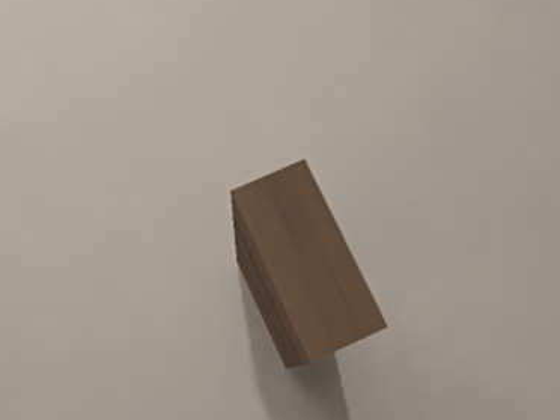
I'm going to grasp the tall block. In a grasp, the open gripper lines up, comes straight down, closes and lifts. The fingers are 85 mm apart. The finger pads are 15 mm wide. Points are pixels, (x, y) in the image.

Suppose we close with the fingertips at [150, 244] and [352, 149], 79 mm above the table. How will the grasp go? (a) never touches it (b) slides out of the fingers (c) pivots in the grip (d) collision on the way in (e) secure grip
e
